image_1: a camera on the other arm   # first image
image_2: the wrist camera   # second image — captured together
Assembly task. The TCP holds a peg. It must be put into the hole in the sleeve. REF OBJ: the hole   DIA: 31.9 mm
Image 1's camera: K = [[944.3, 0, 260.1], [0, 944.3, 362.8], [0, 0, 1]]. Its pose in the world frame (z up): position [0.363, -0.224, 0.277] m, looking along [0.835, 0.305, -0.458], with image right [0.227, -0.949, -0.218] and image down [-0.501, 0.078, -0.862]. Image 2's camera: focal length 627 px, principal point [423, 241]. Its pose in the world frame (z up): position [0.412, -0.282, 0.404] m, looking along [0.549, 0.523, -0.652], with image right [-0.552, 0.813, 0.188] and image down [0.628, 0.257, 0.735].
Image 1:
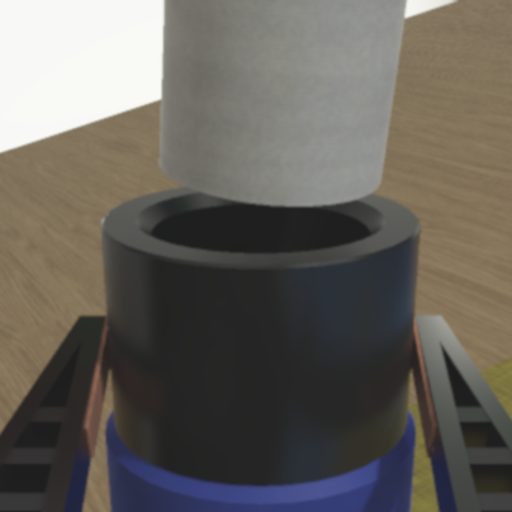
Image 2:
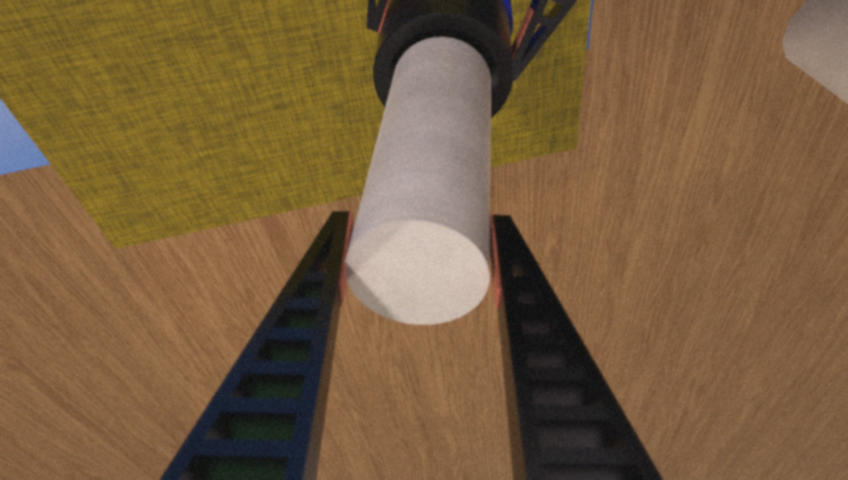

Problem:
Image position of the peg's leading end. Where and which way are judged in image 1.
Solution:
[270, 167]
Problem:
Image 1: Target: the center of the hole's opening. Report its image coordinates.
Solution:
[260, 217]
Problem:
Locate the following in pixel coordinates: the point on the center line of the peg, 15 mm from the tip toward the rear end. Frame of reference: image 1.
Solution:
[279, 56]
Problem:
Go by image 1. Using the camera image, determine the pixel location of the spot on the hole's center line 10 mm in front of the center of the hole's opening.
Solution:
[260, 147]
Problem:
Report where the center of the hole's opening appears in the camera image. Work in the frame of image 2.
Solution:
[442, 79]
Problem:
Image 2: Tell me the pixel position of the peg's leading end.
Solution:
[442, 84]
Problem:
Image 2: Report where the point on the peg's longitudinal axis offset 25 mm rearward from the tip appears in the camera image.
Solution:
[436, 125]
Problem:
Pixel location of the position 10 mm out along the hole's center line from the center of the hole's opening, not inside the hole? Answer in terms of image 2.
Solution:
[442, 97]
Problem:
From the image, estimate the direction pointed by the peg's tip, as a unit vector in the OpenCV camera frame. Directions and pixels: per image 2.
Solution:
[0.09, -0.66, 0.75]
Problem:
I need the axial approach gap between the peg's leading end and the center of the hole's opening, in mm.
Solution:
8
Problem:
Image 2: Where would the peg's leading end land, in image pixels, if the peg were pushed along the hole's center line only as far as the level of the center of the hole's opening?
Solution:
[442, 70]
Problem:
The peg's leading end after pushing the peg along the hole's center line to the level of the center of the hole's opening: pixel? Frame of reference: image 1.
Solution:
[270, 222]
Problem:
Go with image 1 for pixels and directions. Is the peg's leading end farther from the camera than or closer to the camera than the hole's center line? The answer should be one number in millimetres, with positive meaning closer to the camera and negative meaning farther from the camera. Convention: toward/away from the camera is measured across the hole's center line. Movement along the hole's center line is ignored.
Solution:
+3
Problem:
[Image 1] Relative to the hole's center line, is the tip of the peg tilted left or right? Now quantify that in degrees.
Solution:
5 degrees left
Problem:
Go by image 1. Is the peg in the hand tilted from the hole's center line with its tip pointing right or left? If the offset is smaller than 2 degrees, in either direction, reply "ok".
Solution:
left
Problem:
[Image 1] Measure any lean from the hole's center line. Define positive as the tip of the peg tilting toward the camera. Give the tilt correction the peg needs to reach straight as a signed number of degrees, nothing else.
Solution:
5
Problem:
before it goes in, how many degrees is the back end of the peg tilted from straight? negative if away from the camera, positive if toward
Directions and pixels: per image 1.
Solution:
+5°
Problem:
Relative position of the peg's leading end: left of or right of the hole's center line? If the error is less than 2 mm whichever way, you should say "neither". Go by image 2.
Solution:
neither
